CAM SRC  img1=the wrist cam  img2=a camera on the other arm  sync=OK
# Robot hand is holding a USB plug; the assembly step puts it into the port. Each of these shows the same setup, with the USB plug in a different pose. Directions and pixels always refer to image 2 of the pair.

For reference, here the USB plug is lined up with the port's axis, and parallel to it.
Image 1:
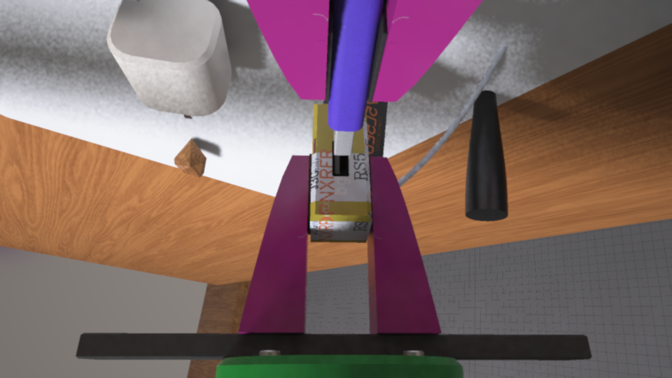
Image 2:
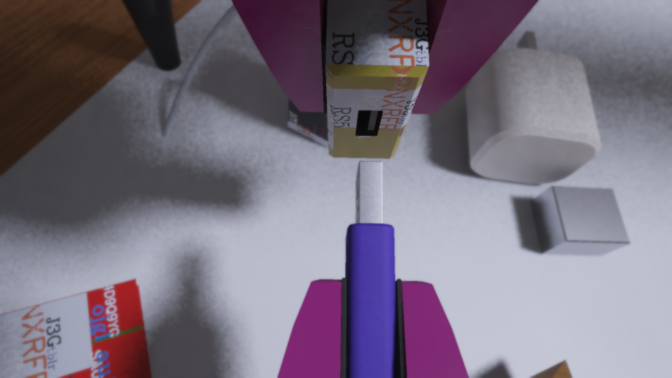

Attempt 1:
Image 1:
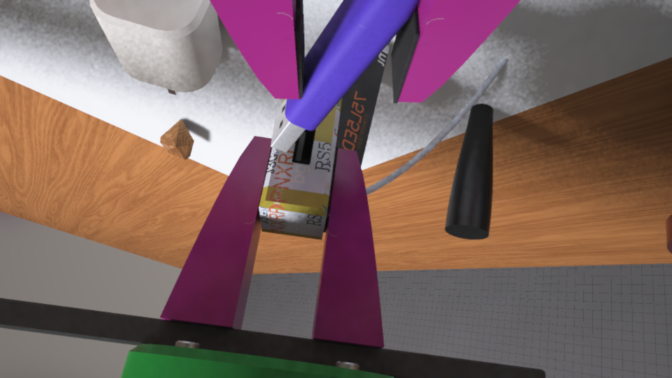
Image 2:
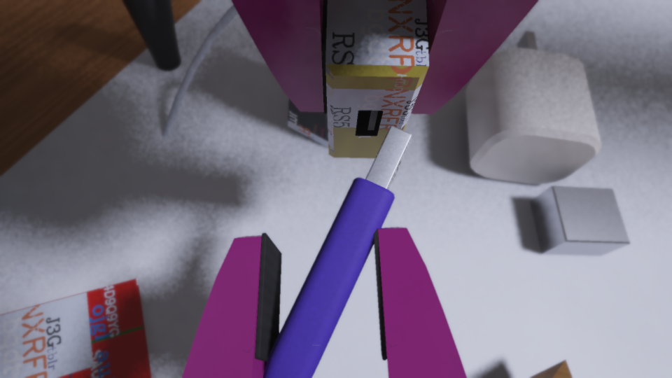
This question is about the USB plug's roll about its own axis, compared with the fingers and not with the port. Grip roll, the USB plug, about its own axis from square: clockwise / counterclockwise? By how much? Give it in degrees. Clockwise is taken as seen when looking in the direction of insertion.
clockwise, 3 degrees
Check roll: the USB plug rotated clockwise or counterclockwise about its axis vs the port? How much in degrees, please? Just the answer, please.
counterclockwise, 2 degrees
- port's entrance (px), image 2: (368, 124)
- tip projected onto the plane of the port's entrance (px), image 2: (398, 125)

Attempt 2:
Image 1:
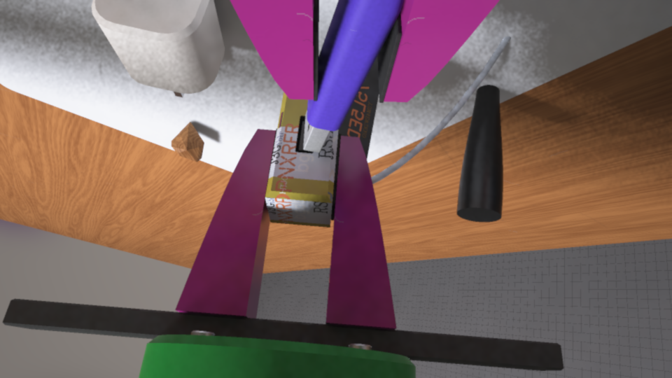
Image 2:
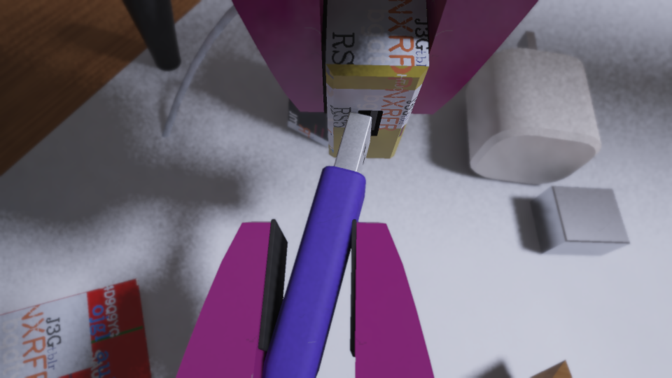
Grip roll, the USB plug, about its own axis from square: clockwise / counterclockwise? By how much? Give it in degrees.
clockwise, 2 degrees
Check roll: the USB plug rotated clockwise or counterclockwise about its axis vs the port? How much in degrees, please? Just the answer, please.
counterclockwise, 3 degrees
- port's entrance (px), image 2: (368, 124)
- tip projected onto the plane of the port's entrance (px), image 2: (360, 123)

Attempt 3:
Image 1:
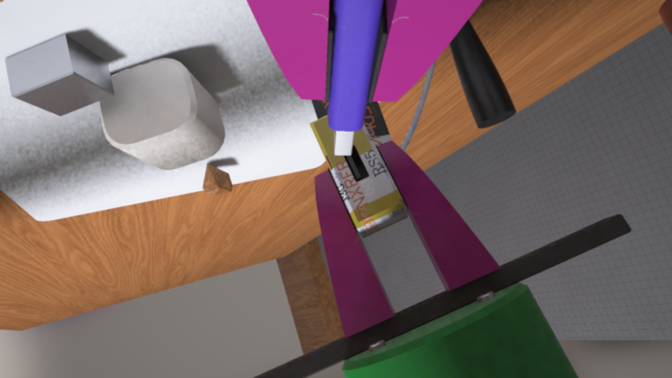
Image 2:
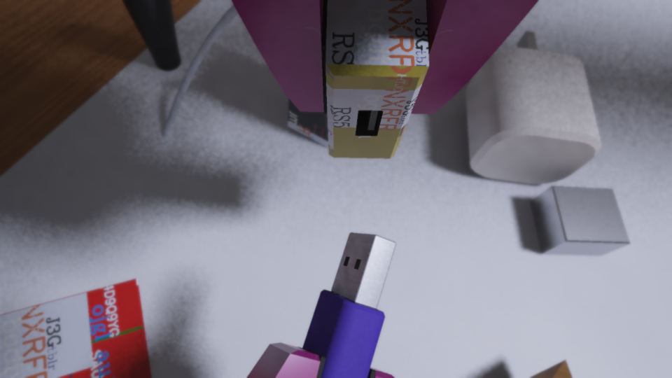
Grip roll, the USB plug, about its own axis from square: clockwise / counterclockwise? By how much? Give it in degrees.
0 degrees
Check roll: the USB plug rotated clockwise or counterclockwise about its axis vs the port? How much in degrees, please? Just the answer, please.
clockwise, 22 degrees
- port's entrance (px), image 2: (368, 124)
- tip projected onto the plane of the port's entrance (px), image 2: (371, 120)
